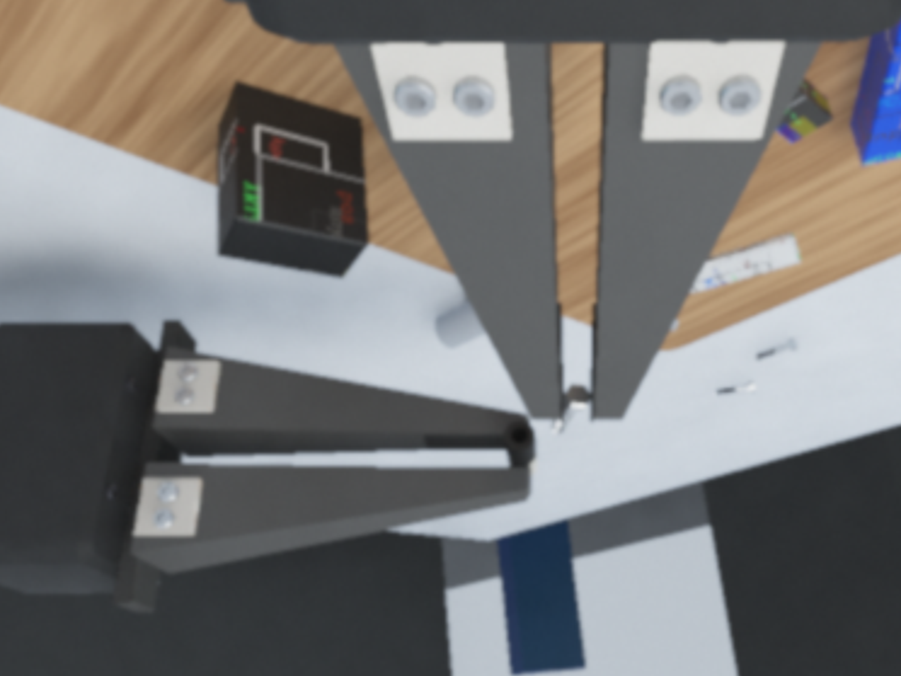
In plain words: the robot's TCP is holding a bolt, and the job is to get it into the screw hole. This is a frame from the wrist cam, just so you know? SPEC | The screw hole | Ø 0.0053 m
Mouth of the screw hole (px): (519, 435)
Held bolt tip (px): (557, 428)
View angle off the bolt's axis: 25°
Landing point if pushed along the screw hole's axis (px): (557, 451)
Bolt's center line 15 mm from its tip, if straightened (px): (557, 406)

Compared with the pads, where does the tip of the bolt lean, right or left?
Left

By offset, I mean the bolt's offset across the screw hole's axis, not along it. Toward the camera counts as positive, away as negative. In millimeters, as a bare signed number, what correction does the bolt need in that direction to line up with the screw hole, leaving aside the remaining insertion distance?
-6.1

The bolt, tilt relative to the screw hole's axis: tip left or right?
Left

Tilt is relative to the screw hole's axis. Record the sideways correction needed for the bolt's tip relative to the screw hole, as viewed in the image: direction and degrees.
Right, 13°
